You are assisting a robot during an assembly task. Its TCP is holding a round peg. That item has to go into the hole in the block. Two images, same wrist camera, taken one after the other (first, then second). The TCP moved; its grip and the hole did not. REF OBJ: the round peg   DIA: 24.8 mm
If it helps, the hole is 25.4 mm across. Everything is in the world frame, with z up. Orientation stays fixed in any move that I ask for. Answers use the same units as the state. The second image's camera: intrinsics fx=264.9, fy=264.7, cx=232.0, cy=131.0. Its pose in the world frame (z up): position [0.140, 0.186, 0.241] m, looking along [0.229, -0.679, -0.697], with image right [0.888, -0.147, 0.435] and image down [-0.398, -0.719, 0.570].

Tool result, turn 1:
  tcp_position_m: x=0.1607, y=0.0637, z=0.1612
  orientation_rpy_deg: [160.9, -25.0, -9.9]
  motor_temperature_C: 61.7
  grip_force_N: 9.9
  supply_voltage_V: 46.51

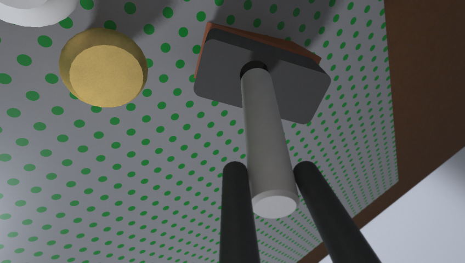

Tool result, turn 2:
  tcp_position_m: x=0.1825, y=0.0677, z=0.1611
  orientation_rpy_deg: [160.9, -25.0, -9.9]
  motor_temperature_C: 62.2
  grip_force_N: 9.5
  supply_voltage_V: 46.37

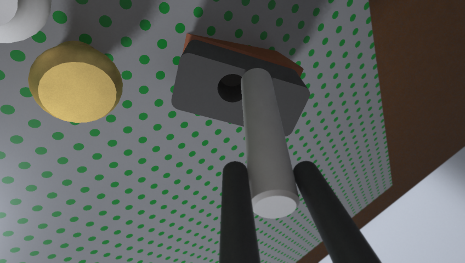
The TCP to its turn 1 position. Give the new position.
x=0.1607, y=0.0637, z=0.1612
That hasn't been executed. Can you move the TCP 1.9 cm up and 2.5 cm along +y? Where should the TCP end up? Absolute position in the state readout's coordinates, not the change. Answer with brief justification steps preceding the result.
Now at x=0.1825, y=0.0677, z=0.1611
Move by x=0.0000, y=0.0250, z=0.0190
x: 0.1825 + 0.0000 = 0.1825
y: 0.0677 + 0.0250 = 0.0927
z: 0.1611 + 0.0190 = 0.1801
So: x=0.1825, y=0.0927, z=0.1801
